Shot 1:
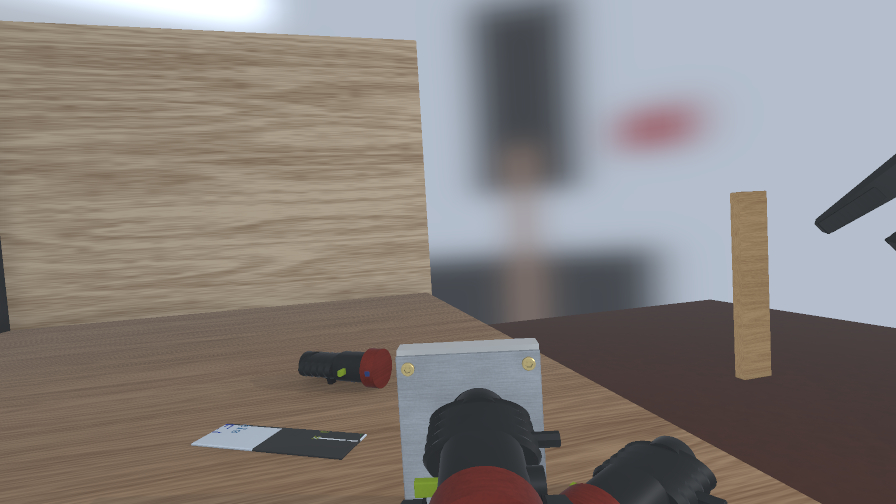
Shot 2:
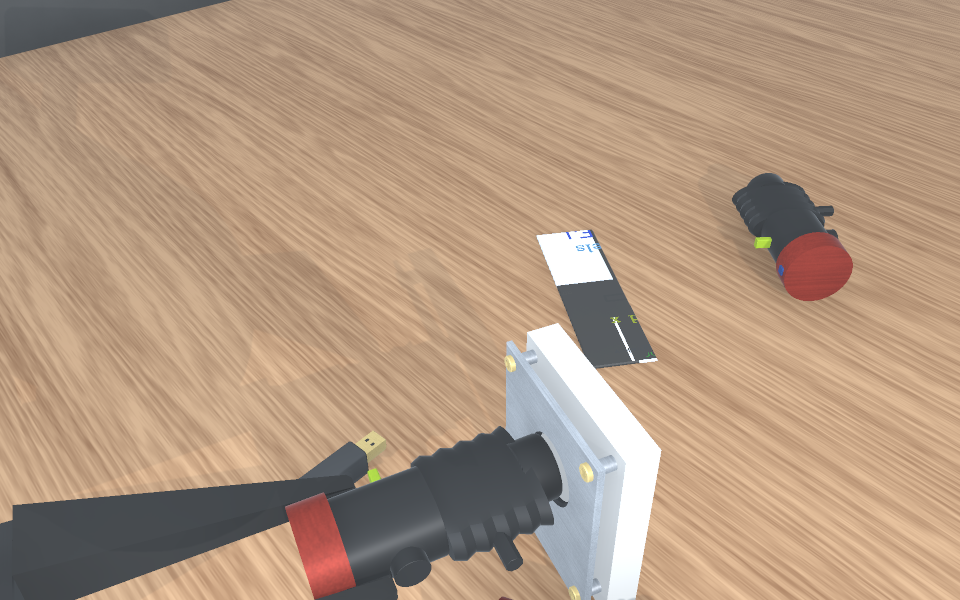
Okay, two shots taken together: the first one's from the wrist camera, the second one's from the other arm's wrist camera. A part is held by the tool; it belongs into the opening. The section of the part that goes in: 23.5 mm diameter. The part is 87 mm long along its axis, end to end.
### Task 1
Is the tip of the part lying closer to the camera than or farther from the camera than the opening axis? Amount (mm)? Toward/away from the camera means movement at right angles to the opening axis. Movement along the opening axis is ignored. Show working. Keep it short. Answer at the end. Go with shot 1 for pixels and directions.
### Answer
Shot 1: tip at [478, 411], opening at [478, 417]
Shot 2: tip at [547, 464], opening at [550, 469]
Let g be the gap along the axis, d the offset away from shot 1's camera, and s the offset to the right in shot 1
s ≈ 0.2 mm
In shot 1 it looks -2.4 mm out along the axis: 0.38 g + 0.92 d = -2.4
In shot 2 it looks 0.4 mm out along the axis: 0.95 g + 0.26 d - 0.2 s = 0.4
Solving: g = 1.3 mm, d = -3.2 mm
Final answer: 3.2 mm closer
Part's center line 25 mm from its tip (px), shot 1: [480, 439]
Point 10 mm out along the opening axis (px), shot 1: [479, 426]
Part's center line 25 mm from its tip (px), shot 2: [480, 490]
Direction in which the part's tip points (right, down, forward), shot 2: [0.91, -0.30, 0.28]
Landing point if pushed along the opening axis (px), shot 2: [550, 463]
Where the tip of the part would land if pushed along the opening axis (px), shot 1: [478, 410]
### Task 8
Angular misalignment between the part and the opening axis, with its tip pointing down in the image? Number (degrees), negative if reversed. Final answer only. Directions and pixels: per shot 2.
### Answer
-2
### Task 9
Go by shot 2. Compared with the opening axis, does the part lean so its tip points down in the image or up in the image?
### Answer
Up
